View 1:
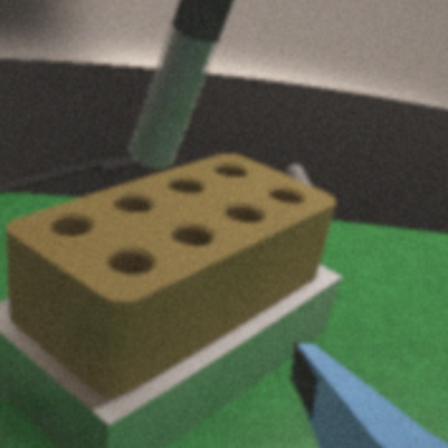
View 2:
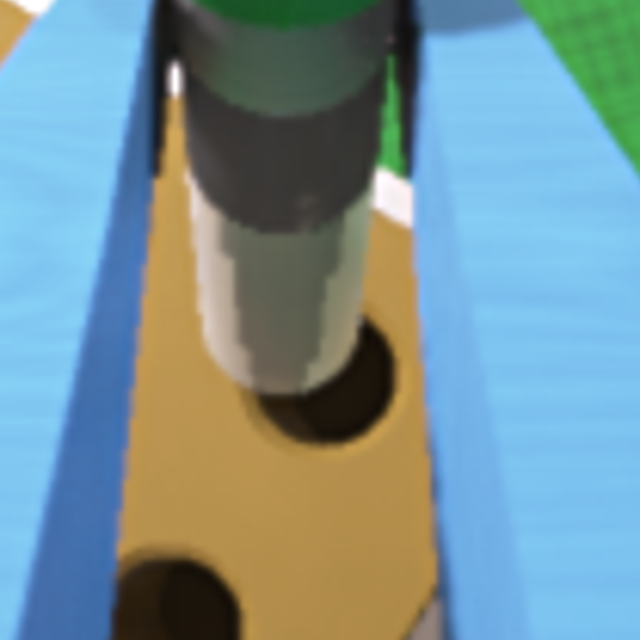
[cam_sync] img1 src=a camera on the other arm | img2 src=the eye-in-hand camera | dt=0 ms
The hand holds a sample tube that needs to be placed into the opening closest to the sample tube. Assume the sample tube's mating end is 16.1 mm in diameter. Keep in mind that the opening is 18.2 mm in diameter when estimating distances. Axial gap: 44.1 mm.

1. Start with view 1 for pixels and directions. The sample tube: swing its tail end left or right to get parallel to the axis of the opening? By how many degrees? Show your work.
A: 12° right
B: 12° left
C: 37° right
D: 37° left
Tip at [150, 156]
50 mm back along its center line: [195, 31]
If it were straight, that would be at [163, 19]
The difference has a component of 32.3 px right
At about 3.09 px/mm, that's 32.3 / 3.09 = 10.5 mm
Its tail end leans asin(10.5 / 50) = 12° that way, so its tip points left
Answer: B
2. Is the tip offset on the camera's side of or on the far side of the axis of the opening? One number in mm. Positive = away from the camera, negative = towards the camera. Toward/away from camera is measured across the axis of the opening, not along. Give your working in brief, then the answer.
Tip at [150, 156], opening at [130, 260]
Gap along the axis ≈ 44.1 mm
Pushed straight in, it lands at [140, 262]
Its miss has a component of 1.1 px towards the camera
Scale that way ≈ 1.3 px/mm
Offset = 1.1 / 1.3 = 0.8 mm
Answer: -0.8
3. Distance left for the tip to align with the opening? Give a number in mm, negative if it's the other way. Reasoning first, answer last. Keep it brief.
Tip at [150, 156], opening at [130, 260]
Gap along the axis ≈ 44.1 mm
Pushed straight in, it lands at [140, 262]
Its miss has a component of 10.0 px right
Scale that way ≈ 2.56 px/mm
Offset = 10.0 / 2.56 = 3.9 mm
Answer: 3.9
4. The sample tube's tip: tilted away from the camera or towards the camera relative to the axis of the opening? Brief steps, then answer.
If it were straight, the sample tube would be seen about 69° from end-on
It's seen about 60° from end-on
Its tail end leans 69 - 60 = 9° towards the camera, so its tip points away from the camera
Answer: away
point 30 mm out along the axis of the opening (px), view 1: [136, 190]
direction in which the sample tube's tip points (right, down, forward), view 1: [-0.25, 0.69, 0.67]
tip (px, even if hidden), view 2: [280, 322]
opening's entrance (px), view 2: [323, 375]
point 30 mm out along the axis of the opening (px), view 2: [295, 365]
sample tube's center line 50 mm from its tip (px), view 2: [282, 143]
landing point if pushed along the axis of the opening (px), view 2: [323, 343]
